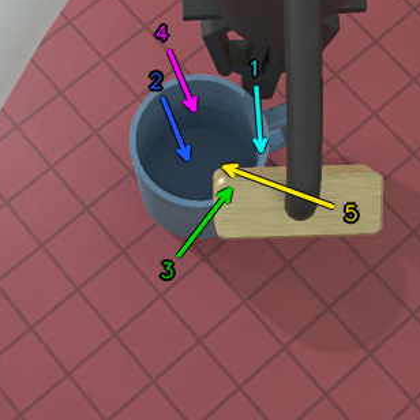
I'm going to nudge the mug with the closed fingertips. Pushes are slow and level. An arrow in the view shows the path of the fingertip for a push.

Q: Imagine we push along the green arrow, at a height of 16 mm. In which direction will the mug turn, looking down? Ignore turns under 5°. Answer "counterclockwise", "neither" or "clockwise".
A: counterclockwise
